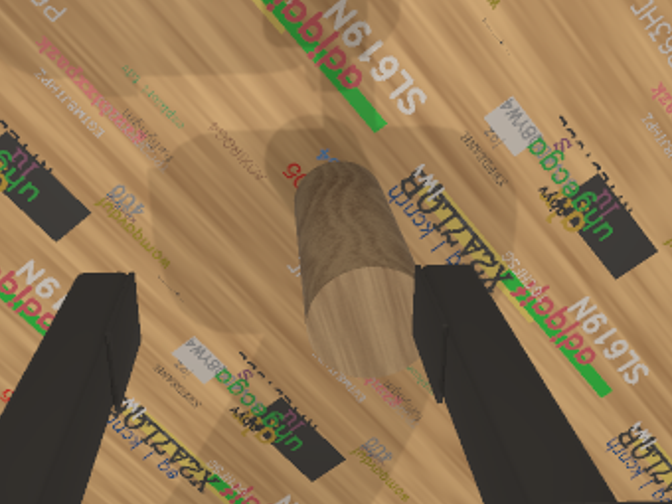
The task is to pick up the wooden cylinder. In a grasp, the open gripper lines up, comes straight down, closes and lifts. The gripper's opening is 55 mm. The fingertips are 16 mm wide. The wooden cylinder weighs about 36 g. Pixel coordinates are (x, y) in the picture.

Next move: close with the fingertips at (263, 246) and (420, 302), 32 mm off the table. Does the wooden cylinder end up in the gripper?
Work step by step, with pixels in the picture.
Way in: clear.
The fingers overlap it by 38 mm from their tips.
Width at the pads: 32 mm
Once gripped, the pads press on it about 5° from head-on.
Weight: about 36 g
Center of mass: (351, 252), 11 mm horizontally from the middle of where it's gripped
The pads can hold that.
Answer: Yes.
